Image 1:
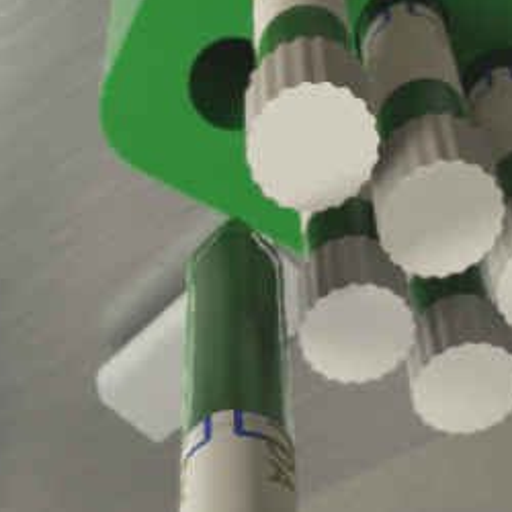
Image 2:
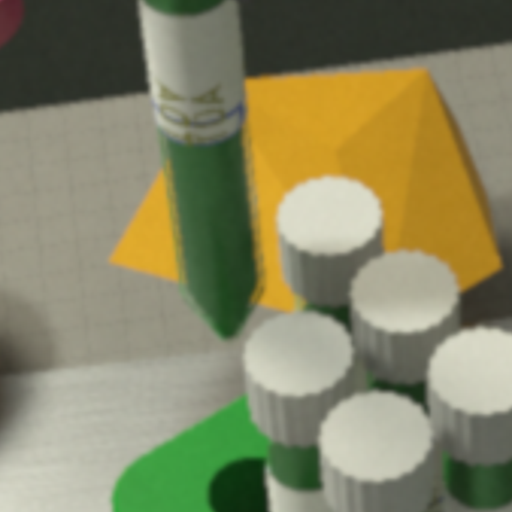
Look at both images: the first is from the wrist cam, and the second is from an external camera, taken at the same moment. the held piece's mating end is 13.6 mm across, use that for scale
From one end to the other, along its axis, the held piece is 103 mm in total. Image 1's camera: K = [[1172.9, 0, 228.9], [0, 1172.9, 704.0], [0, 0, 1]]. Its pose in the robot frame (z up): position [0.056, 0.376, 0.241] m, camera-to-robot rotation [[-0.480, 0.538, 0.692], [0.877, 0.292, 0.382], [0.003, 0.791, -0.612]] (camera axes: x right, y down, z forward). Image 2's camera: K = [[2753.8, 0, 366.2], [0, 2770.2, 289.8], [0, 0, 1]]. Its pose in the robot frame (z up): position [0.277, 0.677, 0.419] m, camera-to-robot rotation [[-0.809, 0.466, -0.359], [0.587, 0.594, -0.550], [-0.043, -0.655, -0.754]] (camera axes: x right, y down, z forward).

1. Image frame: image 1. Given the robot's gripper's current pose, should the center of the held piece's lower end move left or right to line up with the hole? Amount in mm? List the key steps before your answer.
Tip at (235, 227), hole at (233, 85)
Gap along the axis ≈ 43.4 mm
Pushed straight in, it lands at (233, 90)
Its miss has a component of 0.3 px left
Scale that way ≈ 5.86 px/mm
Offset = 0.3 / 5.86 = 0.1 mm
Answer: right, 0.1 mm

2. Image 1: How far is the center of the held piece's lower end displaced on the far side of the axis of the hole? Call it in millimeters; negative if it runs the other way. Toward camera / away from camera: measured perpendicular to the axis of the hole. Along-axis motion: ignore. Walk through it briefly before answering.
Image 1: tip at (235, 227), hole at (233, 85)
Image 2: tip at (229, 334), hole at (251, 492)
Let g be the gap along the axis, d the offset away from image 1's camera, and s the offset to the right in image 1
s ≈ -0.1 mm
In image 1 it looks 18.7 mm out along the axis: 0.41 g + 0.91 d = 18.7
In image 2 it looks 25.7 mm out along the axis: 0.6 g - 0.68 d - 0.42 s = 25.7
Solving: g = 43.7 mm, d = 0.8 mm
Answer: 0.8
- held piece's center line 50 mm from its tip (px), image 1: (238, 449)
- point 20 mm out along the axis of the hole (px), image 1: (234, 143)
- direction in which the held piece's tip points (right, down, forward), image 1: [0.00, -0.79, 0.61]
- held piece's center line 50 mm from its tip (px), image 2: (202, 116)
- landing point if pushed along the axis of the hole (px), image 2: (249, 495)

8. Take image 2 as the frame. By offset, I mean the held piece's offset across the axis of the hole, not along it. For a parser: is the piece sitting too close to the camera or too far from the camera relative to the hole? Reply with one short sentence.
It is too close to the camera.

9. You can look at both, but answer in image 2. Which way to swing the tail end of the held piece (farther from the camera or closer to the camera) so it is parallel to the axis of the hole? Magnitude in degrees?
0°
